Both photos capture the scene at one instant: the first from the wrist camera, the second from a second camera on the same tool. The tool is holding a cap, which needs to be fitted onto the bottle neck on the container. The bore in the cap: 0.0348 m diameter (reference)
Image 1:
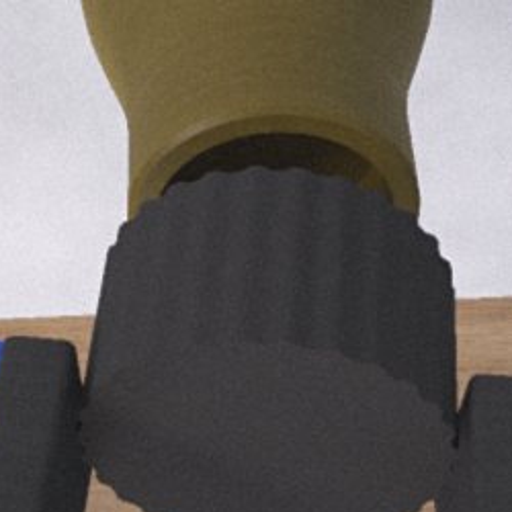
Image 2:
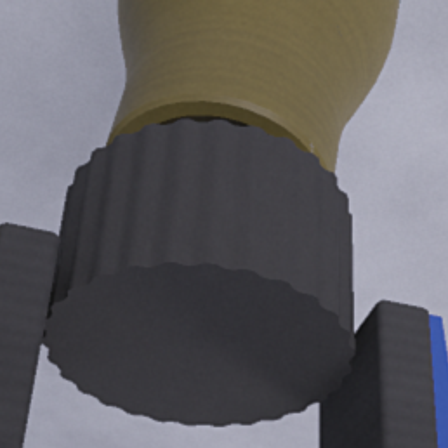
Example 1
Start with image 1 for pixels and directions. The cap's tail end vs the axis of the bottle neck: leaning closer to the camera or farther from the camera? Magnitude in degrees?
Closer, 2°

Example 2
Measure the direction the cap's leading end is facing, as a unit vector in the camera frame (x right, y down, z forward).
[0.05, -0.86, 0.50]

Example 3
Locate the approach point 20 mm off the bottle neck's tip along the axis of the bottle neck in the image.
(285, 366)

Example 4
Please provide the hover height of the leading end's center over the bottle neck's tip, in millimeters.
8.8 mm

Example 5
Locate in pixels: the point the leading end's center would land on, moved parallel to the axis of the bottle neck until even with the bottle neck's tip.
(274, 237)

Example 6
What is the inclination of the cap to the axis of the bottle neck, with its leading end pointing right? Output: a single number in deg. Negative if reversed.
7

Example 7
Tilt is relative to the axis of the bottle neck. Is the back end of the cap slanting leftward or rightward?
It slants leftward.

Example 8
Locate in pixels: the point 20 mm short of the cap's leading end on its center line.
(267, 445)

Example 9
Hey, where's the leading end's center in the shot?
(279, 296)

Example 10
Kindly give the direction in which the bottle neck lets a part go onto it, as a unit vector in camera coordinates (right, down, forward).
[-0.06, -0.88, 0.48]

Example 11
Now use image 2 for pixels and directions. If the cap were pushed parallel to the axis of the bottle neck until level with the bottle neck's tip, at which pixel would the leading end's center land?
(218, 178)

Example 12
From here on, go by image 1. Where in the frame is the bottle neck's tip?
(275, 223)

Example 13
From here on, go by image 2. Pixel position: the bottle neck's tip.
(215, 189)

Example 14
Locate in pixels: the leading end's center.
(208, 224)

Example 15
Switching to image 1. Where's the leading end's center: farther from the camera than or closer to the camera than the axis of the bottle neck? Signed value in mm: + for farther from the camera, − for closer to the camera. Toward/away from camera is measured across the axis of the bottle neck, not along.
2.4

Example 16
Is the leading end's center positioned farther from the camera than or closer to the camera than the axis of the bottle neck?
Farther

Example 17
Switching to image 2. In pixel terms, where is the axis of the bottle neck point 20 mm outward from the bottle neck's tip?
(190, 297)

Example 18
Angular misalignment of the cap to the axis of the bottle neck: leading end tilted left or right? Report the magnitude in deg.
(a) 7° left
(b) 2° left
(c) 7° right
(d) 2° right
a

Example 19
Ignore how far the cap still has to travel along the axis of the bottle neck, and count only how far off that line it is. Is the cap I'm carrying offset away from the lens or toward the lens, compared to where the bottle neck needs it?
It's offset toward the lens.
